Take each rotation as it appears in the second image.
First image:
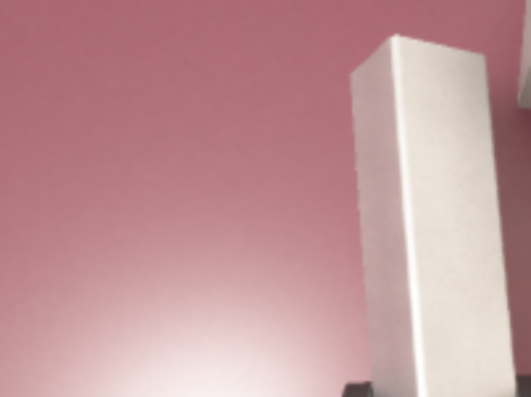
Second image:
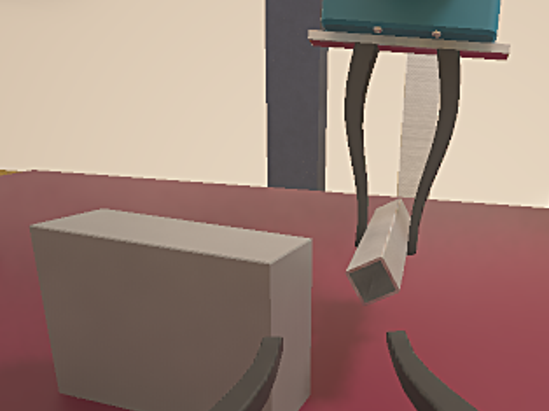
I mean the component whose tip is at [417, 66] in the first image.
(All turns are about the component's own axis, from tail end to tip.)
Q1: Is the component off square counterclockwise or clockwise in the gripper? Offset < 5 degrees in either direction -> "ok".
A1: Counterclockwise

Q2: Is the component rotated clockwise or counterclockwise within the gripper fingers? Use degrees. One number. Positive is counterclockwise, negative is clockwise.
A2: +30
